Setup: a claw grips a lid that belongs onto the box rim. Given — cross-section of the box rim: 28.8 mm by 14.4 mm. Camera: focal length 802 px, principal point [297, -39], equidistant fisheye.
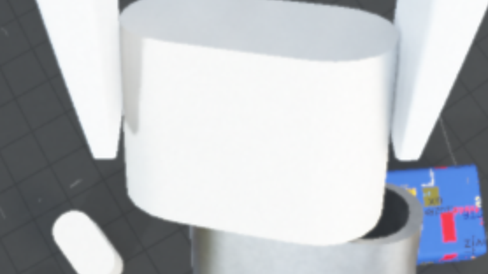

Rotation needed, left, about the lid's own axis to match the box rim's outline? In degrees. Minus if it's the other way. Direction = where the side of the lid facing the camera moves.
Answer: -1

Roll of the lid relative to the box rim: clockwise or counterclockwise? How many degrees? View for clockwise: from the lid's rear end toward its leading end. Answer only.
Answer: 1 degree clockwise

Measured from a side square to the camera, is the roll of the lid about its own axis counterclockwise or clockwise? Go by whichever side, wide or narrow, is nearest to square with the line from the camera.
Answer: Clockwise

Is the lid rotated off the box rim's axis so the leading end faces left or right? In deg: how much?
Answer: 0 degrees

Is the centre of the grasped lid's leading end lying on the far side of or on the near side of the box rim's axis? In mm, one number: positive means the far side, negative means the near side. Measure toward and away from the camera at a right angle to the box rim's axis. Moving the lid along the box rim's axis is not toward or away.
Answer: +1

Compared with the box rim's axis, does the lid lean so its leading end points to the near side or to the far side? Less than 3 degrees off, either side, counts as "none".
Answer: none

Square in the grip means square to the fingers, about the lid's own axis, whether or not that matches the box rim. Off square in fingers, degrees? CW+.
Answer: +17°

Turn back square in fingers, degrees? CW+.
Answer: -17°

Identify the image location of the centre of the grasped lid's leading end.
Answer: [253, 195]

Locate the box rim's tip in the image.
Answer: [306, 202]

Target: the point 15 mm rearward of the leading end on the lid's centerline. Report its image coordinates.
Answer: [255, 86]

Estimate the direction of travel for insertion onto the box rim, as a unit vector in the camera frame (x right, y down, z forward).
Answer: [-0.04, 0.96, 0.28]

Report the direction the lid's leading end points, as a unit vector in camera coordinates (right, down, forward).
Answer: [-0.04, 0.96, 0.28]

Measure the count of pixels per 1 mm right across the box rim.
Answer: 8.2

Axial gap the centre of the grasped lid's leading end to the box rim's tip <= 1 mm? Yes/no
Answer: Yes

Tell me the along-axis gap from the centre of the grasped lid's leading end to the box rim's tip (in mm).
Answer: 0

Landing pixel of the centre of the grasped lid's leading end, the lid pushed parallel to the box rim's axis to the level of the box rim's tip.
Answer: [253, 196]

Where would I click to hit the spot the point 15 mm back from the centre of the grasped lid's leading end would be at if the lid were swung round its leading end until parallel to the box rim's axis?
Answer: [255, 86]
